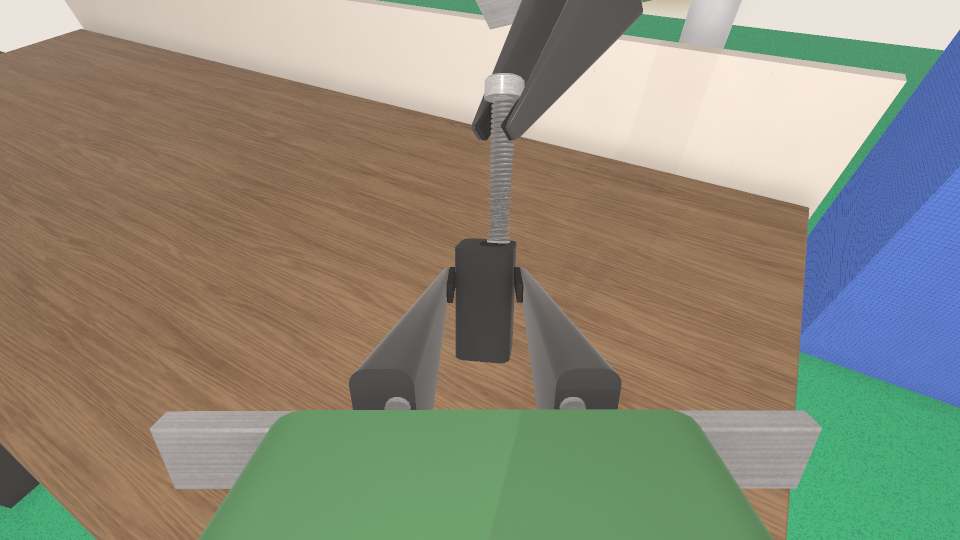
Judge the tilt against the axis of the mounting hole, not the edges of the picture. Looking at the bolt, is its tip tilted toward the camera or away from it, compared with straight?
toward
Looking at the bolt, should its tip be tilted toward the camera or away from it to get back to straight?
away
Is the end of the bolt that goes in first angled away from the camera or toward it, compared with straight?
toward
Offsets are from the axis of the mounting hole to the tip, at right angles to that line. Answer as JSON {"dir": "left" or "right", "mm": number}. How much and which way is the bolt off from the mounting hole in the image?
{"dir": "right", "mm": 2}
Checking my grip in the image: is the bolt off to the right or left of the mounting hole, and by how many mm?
Right, 2 mm
